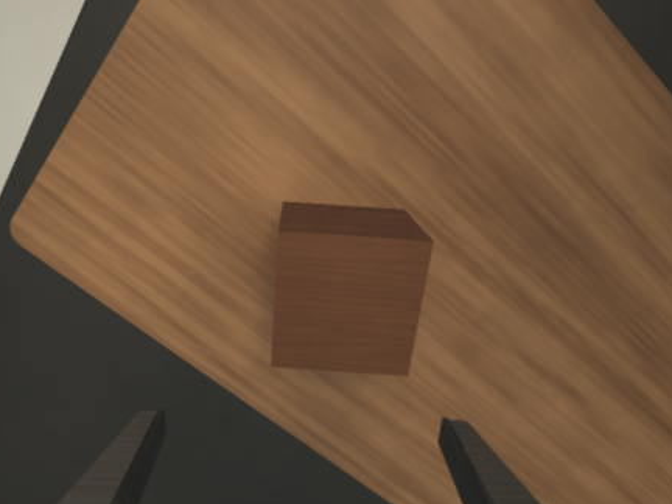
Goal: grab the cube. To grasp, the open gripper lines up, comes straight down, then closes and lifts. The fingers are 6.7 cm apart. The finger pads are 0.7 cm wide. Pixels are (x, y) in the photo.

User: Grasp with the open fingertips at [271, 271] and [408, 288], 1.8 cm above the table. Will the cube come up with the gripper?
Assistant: Yes.
